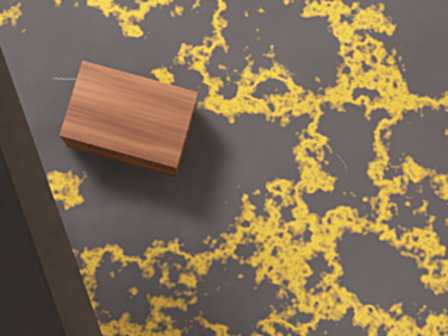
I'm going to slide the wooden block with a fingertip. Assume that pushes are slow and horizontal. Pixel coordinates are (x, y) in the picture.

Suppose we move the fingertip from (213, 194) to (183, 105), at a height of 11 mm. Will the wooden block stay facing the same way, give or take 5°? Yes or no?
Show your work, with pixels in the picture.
In the picture, it goes mostly up.
The center of mass is at (130, 120).
The push's line passes right of the center of mass.
Pushing up, right of the center of mass, turns it counterclockwise.
Answer: No
